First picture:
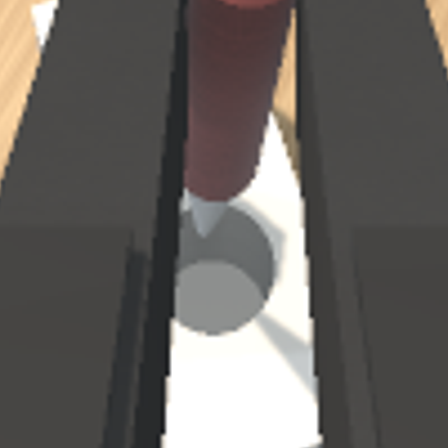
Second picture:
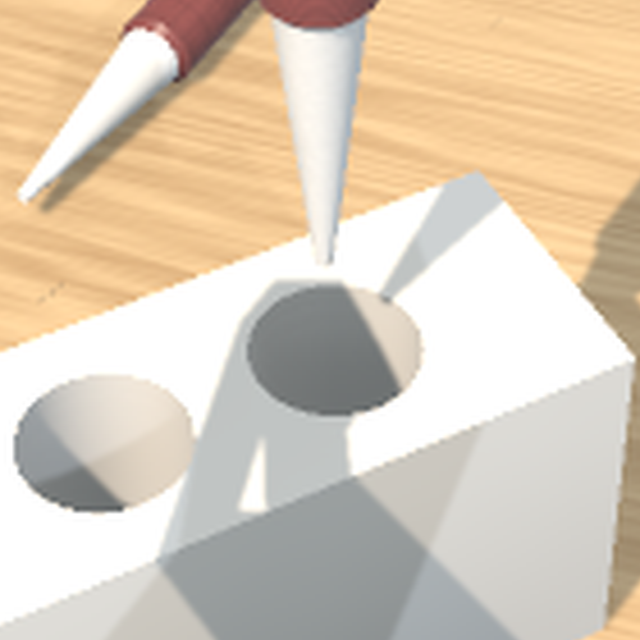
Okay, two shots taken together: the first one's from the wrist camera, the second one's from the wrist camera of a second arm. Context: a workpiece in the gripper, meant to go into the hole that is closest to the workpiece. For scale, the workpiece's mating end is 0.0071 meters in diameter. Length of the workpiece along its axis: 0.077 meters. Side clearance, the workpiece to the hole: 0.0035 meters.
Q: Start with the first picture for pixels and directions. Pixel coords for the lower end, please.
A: (203, 230)
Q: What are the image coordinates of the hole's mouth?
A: (213, 268)
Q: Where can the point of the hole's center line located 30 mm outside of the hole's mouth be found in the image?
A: (217, 189)
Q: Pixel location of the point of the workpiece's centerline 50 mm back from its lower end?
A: (229, 71)
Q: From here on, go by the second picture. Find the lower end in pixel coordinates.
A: (324, 261)
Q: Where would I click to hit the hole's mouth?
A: (335, 348)
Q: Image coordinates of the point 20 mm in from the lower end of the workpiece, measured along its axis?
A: (320, 57)
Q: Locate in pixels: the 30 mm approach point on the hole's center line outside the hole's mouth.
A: (333, 67)
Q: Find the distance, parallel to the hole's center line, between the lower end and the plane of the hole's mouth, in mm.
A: 12 mm
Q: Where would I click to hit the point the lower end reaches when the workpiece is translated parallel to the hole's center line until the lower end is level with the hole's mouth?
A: (325, 362)
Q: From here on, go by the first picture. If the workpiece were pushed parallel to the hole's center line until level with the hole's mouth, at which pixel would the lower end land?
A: (202, 258)
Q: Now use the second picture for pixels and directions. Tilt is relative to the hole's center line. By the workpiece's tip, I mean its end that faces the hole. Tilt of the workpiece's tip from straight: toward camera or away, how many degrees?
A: Toward, 2°
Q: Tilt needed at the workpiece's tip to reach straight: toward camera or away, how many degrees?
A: Away, 2°
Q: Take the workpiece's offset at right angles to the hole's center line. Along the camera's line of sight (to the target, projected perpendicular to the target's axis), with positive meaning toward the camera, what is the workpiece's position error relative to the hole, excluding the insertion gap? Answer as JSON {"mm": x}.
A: {"mm": 1}
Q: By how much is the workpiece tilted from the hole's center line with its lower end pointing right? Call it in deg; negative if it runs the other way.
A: 0
